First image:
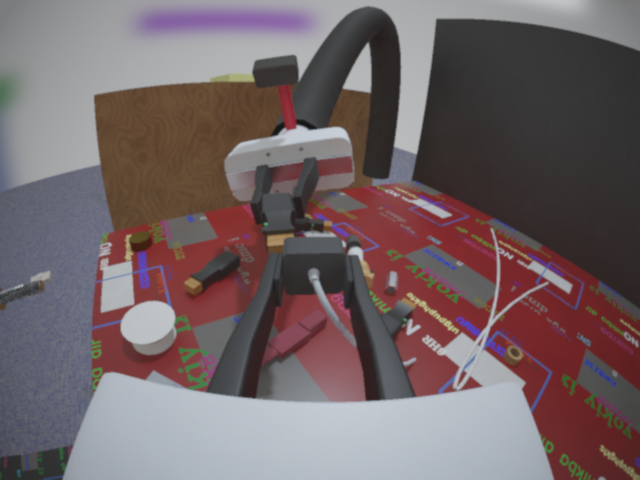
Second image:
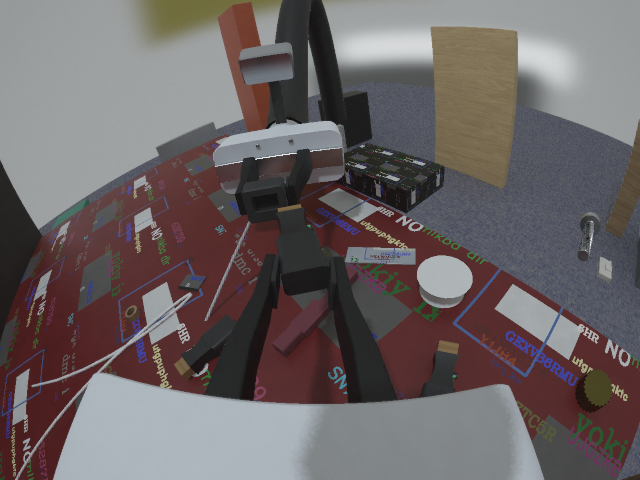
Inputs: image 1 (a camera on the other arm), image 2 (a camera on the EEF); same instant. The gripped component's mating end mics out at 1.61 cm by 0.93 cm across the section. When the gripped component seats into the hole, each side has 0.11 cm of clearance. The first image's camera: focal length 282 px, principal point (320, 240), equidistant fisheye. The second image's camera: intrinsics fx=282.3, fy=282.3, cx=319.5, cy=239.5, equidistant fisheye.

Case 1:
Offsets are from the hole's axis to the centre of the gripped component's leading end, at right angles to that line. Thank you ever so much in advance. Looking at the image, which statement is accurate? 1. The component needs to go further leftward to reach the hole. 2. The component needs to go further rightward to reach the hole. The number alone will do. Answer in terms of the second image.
1

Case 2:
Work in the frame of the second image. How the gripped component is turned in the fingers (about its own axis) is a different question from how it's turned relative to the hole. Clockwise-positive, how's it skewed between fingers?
-9°

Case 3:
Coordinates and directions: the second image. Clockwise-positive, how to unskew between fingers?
+9°

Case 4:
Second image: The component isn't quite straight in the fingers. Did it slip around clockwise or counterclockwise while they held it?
It slipped around counterclockwise, 9 degrees.

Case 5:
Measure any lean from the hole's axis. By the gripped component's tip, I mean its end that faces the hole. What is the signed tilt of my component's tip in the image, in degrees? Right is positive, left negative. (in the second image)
-5°

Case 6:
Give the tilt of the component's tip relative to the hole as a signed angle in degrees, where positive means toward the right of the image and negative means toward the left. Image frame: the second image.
-5°
